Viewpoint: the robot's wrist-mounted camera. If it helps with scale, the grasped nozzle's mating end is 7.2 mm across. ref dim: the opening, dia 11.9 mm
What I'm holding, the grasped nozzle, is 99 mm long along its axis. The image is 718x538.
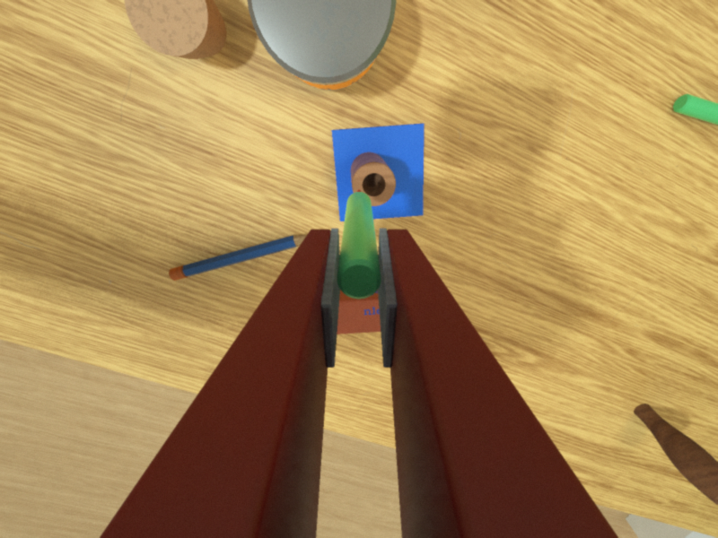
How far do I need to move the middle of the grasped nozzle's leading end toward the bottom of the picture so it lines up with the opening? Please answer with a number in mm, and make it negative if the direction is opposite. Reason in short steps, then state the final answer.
Tip at (359, 191), opening at (373, 184)
Gap along the axis ≈ 11.3 mm
Pushed straight in, it lands at (358, 186)
Its miss has a component of 1.3 px toward the bottom of the picture
Scale that way ≈ 1.97 px/mm
Offset = 1.3 / 1.97 = 0.7 mm
=> -0.7

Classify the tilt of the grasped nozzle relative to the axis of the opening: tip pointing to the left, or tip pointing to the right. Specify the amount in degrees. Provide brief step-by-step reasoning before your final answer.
Tip at (359, 191)
50 mm back along its center line: (359, 220)
If it were straight, that would be at (364, 221)
The difference has a component of 5.2 px to the left
At about 2.83 px/mm, that's 5.2 / 2.83 = 1.8 mm
Its rear end leans asin(1.8 / 50) = 2° that way, so its tip points to the right
=> 2° right
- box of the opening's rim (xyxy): [362, 173, 385, 196]
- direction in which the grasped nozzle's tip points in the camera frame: [0.00, -0.41, 0.91]
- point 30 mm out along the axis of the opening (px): (379, 198)
